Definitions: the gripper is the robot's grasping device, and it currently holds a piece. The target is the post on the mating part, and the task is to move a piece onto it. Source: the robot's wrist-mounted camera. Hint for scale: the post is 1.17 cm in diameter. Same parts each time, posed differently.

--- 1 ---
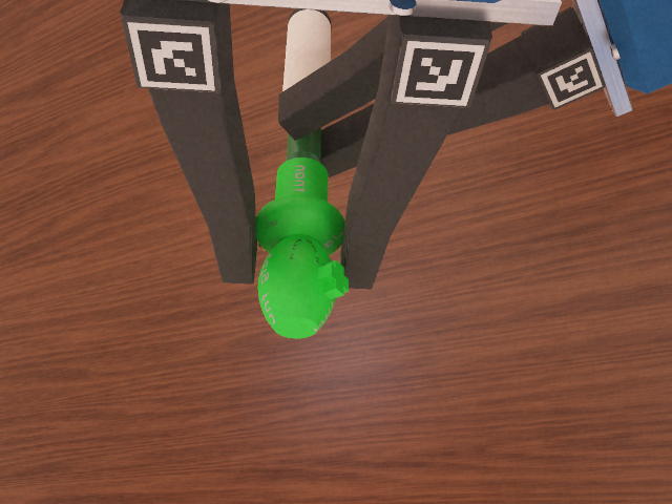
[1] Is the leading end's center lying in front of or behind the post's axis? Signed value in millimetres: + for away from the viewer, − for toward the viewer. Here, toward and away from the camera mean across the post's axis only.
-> 0.0
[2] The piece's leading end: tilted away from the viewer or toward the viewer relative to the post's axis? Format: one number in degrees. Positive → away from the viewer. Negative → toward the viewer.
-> 0
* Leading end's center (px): (302, 174)
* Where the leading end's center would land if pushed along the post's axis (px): (303, 167)

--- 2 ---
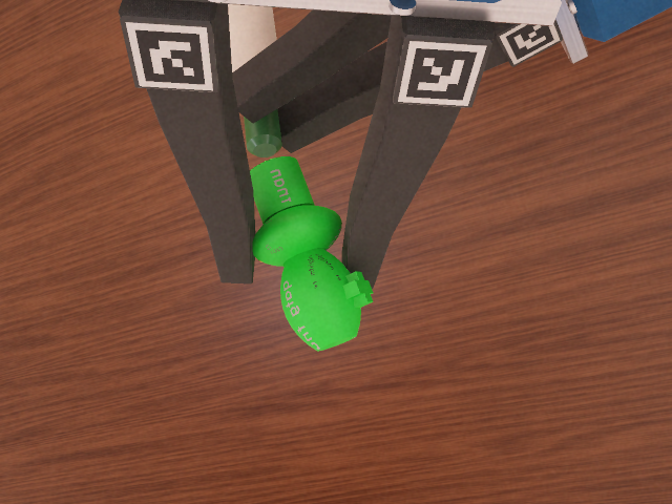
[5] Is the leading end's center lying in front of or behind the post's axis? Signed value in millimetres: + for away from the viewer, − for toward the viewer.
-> -3.6
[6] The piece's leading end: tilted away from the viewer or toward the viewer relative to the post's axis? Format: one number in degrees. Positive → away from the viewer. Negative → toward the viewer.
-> -13
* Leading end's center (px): (272, 169)
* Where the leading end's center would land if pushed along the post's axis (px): (269, 143)

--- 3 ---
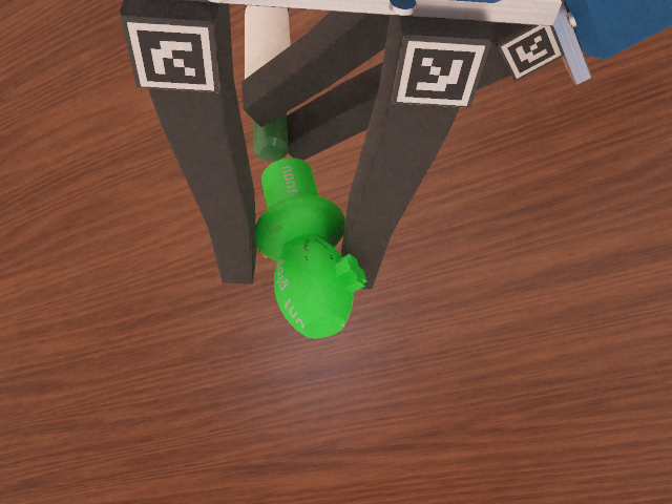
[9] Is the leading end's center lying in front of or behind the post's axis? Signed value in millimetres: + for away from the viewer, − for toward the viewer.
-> 2.8
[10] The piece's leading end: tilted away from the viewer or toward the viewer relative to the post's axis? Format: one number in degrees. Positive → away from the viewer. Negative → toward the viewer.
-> -1
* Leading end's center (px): (286, 175)
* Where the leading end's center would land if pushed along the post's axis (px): (285, 159)

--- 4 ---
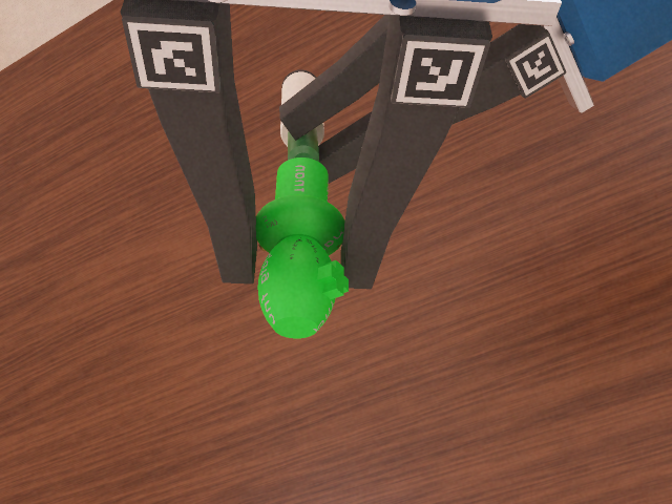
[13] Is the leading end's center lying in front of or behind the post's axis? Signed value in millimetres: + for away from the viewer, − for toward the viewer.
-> -4.0
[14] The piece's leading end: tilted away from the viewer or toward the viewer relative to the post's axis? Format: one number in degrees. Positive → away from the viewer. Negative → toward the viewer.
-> -21
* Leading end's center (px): (302, 174)
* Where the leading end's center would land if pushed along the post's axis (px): (302, 152)

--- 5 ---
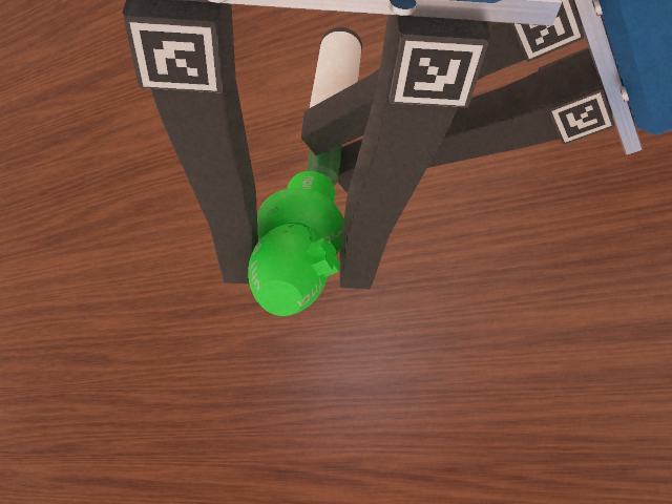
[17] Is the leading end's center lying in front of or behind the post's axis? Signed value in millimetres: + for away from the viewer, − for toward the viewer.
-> -1.6
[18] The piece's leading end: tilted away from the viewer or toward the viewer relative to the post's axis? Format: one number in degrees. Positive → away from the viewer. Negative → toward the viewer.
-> 17
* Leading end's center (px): (311, 192)
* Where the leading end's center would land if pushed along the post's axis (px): (313, 177)

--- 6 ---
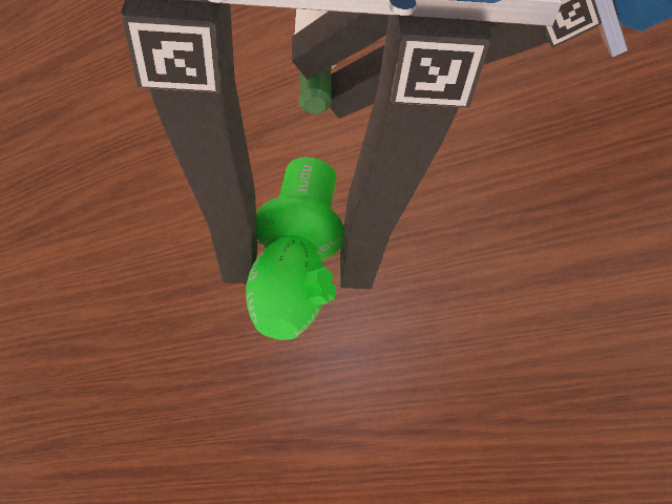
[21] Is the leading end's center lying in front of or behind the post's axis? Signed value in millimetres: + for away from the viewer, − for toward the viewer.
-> 3.8
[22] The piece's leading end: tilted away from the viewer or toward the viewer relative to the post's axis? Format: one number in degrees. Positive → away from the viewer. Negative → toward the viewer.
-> -2
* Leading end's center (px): (311, 174)
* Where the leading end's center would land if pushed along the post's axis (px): (313, 113)

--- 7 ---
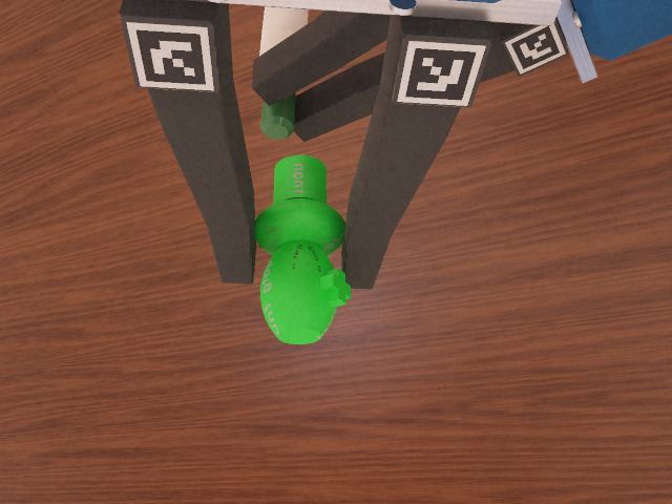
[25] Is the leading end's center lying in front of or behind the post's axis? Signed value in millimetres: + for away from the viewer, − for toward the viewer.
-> -3.5
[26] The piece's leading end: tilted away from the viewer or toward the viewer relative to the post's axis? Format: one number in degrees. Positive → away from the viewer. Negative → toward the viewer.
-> -3
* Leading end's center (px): (300, 170)
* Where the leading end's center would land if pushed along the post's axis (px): (302, 127)

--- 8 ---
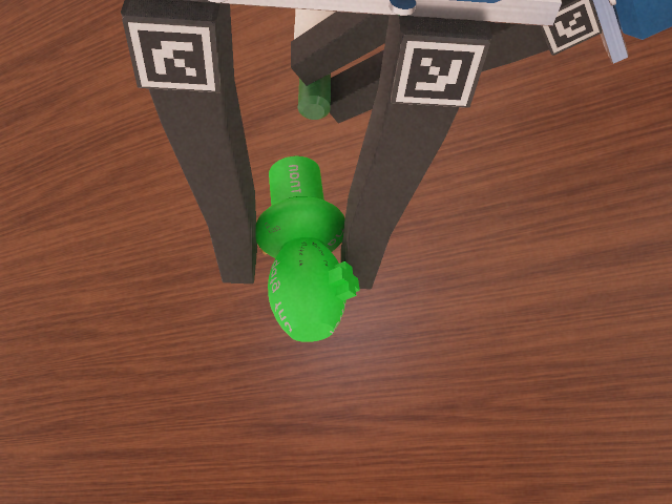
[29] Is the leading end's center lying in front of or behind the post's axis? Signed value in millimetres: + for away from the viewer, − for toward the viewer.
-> 0.6
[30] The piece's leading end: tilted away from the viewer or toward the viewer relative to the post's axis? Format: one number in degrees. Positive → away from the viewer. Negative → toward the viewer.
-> -2
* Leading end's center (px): (294, 172)
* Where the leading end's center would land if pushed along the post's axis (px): (297, 112)
